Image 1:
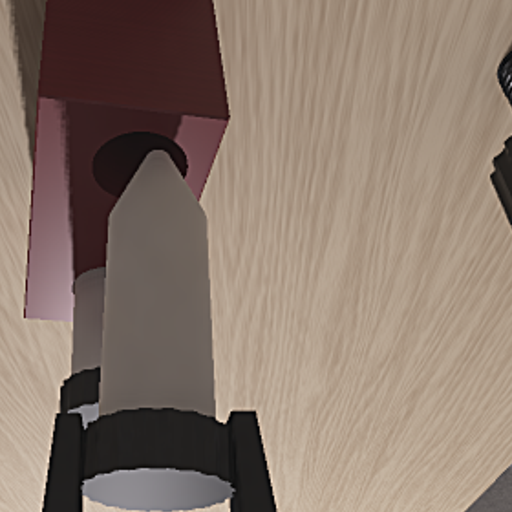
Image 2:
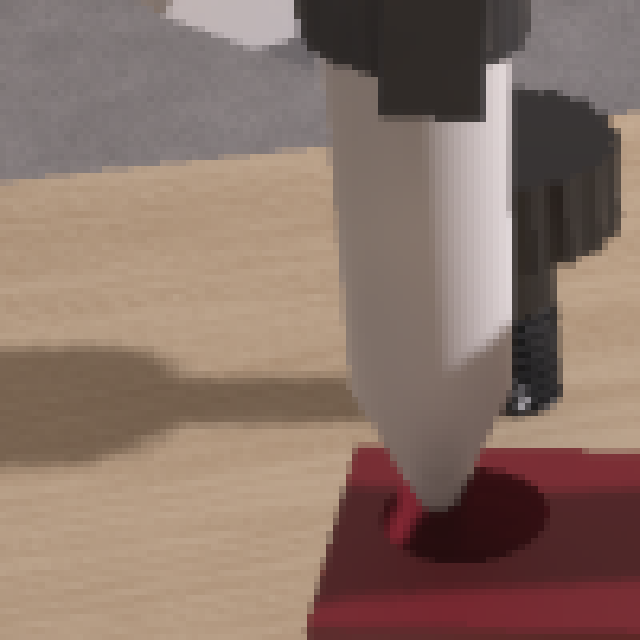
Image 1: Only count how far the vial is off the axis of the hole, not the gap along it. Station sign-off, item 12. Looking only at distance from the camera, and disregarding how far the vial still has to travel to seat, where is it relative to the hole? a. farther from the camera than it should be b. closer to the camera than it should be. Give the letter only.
b

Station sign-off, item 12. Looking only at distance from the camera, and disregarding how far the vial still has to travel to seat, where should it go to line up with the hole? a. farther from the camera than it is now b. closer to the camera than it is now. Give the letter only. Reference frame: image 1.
a

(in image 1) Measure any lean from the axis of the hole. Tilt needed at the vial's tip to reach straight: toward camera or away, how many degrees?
Away, 2°

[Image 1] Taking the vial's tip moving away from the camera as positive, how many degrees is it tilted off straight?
-2°

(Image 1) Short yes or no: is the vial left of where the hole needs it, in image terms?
No

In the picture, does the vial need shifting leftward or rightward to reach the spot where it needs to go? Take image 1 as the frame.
It needs shifting leftward.

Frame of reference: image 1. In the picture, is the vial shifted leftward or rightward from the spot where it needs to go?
It's shifted rightward.

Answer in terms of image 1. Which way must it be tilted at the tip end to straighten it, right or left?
left
